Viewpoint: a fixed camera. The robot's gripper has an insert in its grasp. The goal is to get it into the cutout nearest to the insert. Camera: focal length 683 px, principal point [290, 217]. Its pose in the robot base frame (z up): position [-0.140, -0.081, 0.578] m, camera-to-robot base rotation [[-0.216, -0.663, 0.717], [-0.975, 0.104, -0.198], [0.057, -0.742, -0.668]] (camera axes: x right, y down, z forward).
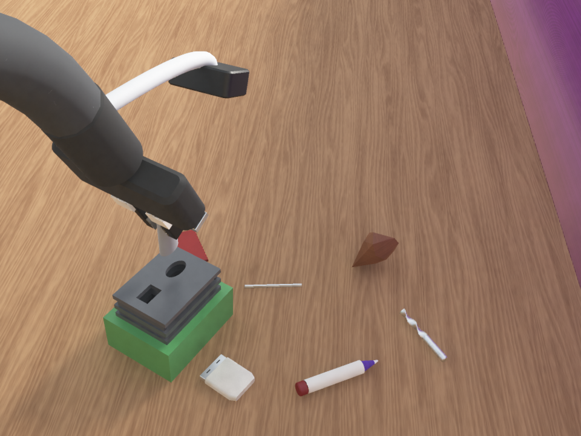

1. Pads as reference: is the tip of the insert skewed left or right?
left

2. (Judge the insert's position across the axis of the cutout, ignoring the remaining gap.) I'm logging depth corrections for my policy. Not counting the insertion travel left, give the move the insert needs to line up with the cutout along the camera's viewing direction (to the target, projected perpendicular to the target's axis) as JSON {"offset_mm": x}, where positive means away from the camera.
{"offset_mm": -3}

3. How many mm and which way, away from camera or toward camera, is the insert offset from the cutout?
3 mm away from the camera.

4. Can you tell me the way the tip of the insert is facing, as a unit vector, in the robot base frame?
[0.20, -0.01, -0.98]

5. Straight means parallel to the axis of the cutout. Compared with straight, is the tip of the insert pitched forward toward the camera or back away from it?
The tip is pitched back away from the camera.

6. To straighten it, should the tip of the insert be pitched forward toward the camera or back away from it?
The tip should be pitched forward toward the camera.
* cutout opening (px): [175, 268]
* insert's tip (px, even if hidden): [169, 248]
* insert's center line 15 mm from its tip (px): [168, 239]
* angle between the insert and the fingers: 20°
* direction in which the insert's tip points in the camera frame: [-0.09, 0.59, 0.80]
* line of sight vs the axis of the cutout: 44°
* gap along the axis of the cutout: 27 mm
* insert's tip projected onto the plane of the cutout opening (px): [170, 267]
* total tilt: 12°
